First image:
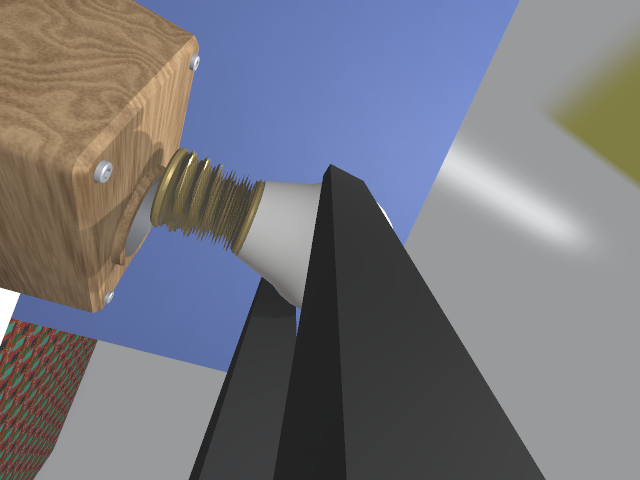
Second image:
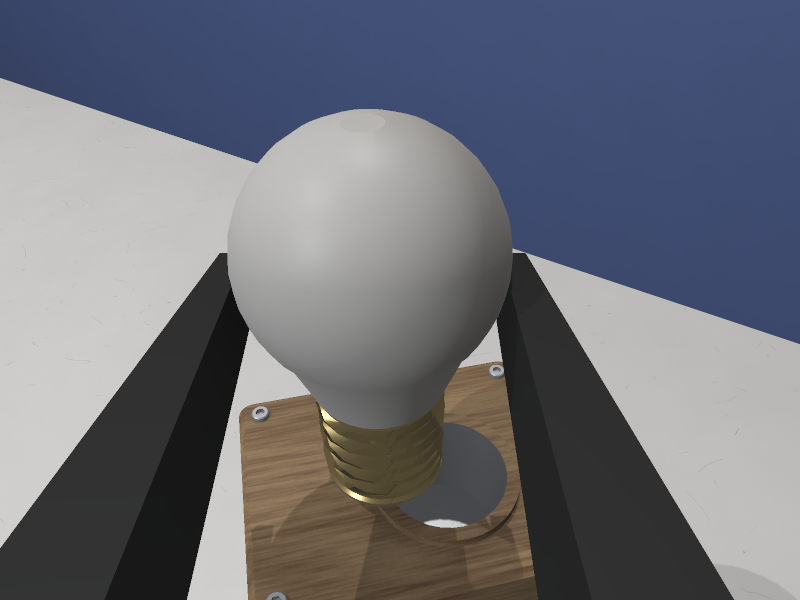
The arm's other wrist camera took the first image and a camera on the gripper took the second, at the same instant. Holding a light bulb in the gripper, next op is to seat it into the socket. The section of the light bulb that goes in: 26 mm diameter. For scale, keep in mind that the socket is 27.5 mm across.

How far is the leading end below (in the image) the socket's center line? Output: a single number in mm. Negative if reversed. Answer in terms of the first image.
-11.0
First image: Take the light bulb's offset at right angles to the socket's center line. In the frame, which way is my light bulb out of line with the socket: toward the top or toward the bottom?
top
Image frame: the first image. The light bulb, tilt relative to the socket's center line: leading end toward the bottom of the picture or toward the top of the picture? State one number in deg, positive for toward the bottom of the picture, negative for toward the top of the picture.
1
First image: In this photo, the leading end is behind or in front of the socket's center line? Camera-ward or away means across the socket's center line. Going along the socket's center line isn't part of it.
in front
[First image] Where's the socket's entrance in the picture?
(146,216)
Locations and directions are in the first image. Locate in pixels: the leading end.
(167,185)
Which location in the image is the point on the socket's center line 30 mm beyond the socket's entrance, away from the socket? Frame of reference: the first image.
(237,250)
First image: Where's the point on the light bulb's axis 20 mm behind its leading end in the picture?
(232,211)
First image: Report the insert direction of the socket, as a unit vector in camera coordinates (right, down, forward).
[-0.88, -0.37, -0.31]
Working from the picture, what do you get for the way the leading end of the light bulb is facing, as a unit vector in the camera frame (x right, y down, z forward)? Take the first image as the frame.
[-0.89, -0.35, -0.30]
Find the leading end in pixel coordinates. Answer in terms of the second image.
(384,457)
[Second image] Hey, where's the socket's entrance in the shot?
(445,470)
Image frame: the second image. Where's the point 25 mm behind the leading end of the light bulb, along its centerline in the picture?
(379,379)
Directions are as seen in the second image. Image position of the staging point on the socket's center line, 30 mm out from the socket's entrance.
(452,378)
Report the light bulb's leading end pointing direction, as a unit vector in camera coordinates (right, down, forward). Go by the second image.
[0.02, 0.77, 0.63]
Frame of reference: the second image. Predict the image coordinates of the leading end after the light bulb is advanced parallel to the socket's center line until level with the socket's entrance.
(384,466)
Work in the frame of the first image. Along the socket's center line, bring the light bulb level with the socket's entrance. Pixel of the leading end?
(156,181)
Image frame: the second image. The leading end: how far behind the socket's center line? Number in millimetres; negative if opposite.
0.7
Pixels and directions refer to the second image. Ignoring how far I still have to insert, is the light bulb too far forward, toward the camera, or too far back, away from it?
It's too far back.
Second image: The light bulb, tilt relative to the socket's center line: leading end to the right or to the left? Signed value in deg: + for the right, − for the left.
1
